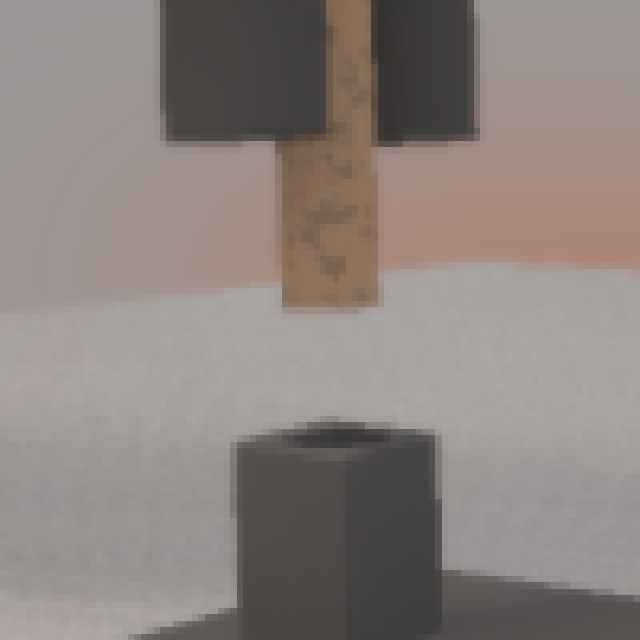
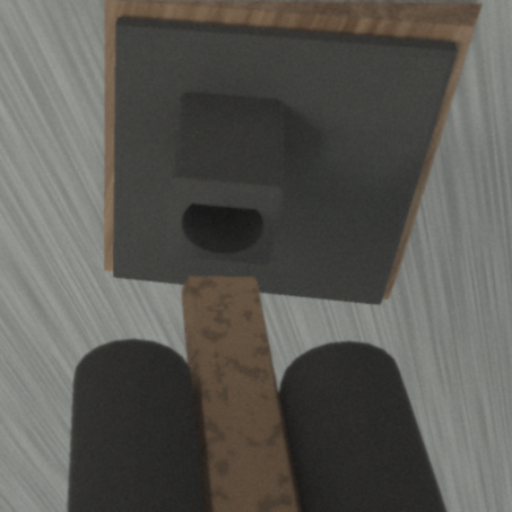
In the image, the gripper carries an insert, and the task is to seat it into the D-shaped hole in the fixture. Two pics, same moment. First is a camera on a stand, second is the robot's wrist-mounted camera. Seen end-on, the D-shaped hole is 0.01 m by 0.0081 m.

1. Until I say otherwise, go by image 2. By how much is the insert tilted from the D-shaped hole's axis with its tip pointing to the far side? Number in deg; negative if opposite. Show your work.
Tip at [220, 293]
20 mm back along its center line: [239, 437]
If it were straight, that would be at [210, 448]
The difference has a component of 11.3 px to the near side
At about 5.88 px/mm, that's 11.3 / 5.88 = 1.9 mm
Its tail end leans asin(1.9 / 20) = 5° that way, so its tip points to the far side
Answer: 5
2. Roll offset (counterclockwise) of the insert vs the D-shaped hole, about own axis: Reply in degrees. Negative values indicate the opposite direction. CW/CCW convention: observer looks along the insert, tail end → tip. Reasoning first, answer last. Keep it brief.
Across its tip, its midline runs from [181, 292] to [258, 293]
Matched to the D-shaped hole, that would run from [181, 292] to [258, 293]
So it's rolled about 0°
Answer: 0
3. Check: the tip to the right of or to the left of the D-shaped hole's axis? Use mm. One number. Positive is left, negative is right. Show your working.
Tip at [220, 293], D-shaped hole at [222, 225]
Gap along the axis ≈ 11.3 mm
Pushed straight in, it lands at [224, 223]
Its miss has a component of 1.7 px right
Scale that way ≈ 8.24 px/mm
Offset = 1.7 / 8.24 = 0.2 mm
Answer: -0.2
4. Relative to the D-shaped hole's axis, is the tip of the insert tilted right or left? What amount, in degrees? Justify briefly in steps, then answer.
Tip at [220, 293]
20 mm back along its center line: [239, 437]
If it were straight, that would be at [210, 448]
The difference has a component of 28.0 px right
At about 10.53 px/mm, that's 28.0 / 10.53 = 2.7 mm
Its tail end leans asin(2.7 / 20) = 8° that way, so its tip points left
Answer: 8 deg left
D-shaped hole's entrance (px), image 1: [335, 436]
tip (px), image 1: [329, 309]
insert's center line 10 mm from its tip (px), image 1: [326, 195]
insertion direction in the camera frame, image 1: [0.05, 0.99, 0.15]
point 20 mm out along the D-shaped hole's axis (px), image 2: [214, 356]
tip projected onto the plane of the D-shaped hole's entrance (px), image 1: [333, 436]
